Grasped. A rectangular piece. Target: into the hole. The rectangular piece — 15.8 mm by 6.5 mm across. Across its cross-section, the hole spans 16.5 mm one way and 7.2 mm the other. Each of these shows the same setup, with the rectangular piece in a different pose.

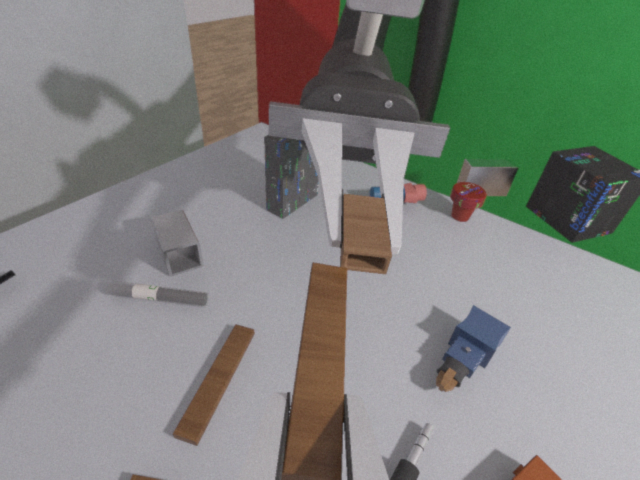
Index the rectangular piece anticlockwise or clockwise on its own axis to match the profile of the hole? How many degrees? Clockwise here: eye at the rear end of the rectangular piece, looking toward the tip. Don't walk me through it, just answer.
2° anticlockwise

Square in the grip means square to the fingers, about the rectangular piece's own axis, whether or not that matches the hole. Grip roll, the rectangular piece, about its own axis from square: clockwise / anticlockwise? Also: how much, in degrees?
8° clockwise

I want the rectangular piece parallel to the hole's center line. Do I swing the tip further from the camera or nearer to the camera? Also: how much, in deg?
5° nearer

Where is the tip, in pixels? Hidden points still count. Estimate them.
(328, 270)

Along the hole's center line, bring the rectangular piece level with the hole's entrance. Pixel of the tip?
(328, 269)

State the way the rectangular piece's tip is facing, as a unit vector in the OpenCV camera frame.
[0.07, -0.58, 0.81]

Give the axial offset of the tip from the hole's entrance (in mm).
0.7

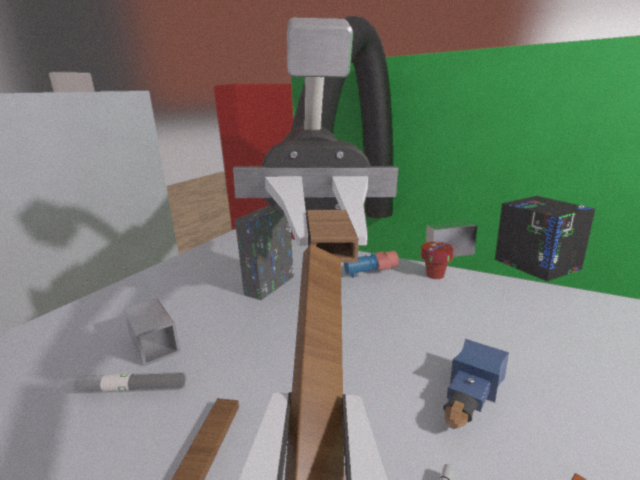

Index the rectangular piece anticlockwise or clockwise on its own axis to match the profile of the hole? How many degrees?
32° anticlockwise

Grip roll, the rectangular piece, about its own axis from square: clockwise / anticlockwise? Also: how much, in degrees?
32° clockwise

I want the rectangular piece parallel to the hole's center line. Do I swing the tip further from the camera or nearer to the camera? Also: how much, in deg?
21° further

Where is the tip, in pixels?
(322, 256)

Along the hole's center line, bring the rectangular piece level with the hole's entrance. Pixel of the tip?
(321, 251)

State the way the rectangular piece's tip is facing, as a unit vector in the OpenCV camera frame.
[0.03, -0.69, 0.72]

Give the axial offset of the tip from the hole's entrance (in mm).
4.7

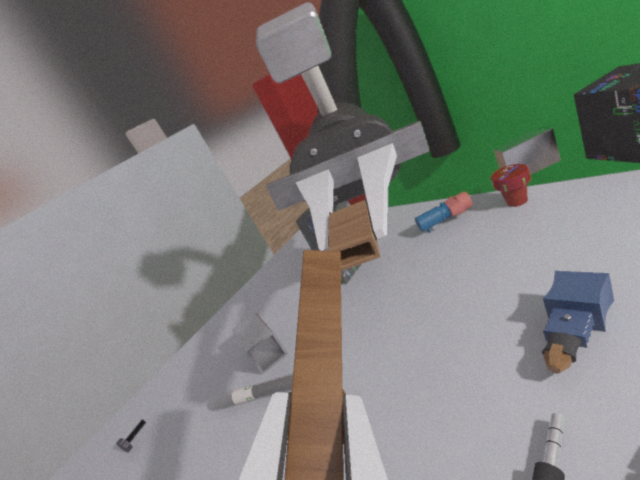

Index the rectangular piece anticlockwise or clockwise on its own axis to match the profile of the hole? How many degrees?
25° anticlockwise

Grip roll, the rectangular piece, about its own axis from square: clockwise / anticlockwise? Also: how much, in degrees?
0°

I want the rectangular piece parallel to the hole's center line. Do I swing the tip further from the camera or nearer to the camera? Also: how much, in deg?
16° further

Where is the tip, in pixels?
(321, 256)

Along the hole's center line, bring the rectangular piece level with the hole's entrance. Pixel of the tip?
(322, 247)

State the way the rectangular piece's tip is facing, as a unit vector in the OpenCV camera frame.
[0.03, -0.69, 0.72]

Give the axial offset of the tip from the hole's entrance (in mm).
7.3

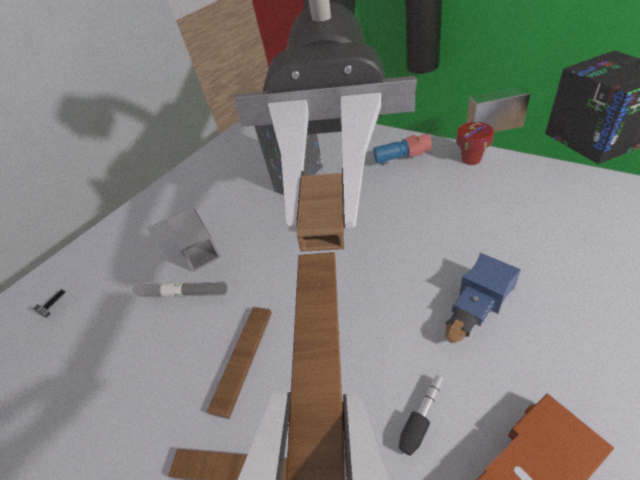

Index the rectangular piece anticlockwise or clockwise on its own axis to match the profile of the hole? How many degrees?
0°

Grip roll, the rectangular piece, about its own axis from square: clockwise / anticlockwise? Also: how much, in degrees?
7° anticlockwise

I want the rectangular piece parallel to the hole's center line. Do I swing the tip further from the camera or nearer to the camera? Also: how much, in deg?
5° nearer

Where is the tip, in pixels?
(317, 258)

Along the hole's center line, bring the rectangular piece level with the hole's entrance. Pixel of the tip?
(317, 239)

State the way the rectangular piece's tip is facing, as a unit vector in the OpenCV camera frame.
[0.00, -0.67, 0.74]

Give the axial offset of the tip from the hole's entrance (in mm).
11.3

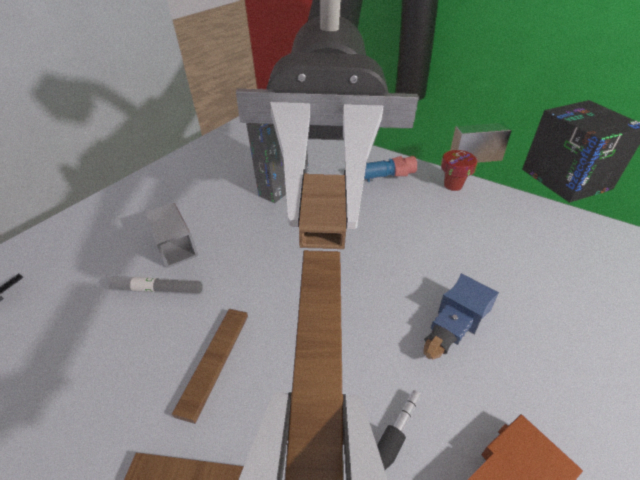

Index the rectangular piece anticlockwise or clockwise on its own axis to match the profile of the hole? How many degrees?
0°

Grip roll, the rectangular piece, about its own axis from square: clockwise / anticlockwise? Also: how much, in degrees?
0°

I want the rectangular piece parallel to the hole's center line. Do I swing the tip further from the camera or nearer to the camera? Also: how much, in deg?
0°

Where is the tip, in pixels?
(321, 256)

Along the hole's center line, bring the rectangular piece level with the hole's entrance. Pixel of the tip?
(322, 239)

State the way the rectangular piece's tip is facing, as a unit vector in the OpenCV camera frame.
[0.03, -0.69, 0.72]

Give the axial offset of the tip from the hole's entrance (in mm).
10.0

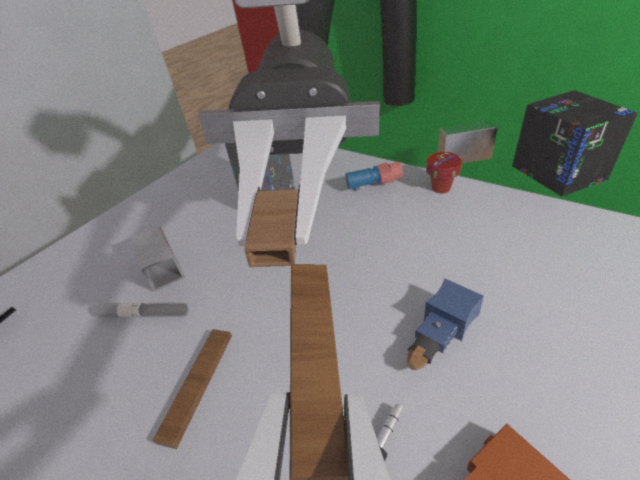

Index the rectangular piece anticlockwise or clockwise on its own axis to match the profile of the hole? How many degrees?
8° anticlockwise

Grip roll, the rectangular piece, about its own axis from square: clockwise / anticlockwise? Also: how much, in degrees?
3° clockwise

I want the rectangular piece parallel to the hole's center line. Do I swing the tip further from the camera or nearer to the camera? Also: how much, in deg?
7° nearer

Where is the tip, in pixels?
(308, 269)

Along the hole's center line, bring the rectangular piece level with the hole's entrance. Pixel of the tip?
(308, 265)

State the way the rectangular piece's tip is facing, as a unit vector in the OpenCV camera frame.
[-0.06, -0.59, 0.81]

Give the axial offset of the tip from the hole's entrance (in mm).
2.9

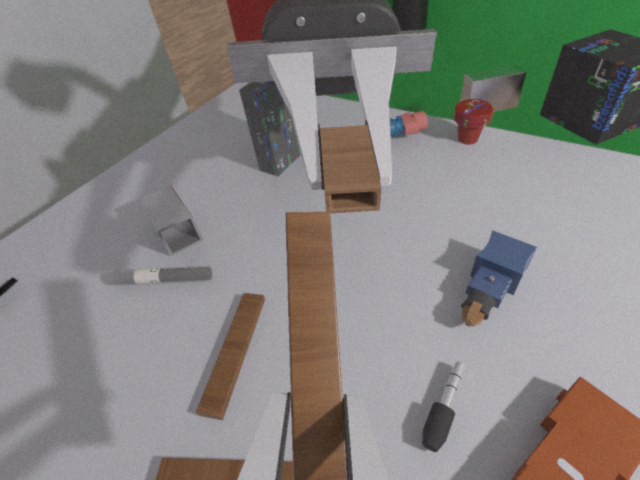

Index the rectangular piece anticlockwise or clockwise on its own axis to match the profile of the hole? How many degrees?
8° anticlockwise

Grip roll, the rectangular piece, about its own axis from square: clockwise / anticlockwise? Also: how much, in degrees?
6° clockwise

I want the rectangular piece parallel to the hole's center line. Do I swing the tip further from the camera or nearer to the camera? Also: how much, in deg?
26° further

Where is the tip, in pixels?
(307, 215)

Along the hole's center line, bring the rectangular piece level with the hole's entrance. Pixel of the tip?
(307, 201)

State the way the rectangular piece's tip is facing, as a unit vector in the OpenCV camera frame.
[-0.05, -0.95, 0.29]

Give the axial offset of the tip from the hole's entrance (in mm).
7.6
